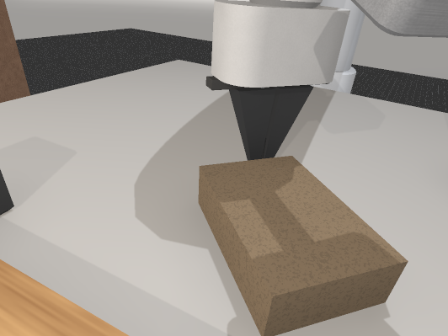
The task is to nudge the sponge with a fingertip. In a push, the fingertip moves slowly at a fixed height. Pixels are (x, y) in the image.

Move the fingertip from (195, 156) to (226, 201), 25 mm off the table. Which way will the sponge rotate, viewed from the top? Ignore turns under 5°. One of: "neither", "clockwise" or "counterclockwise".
counterclockwise
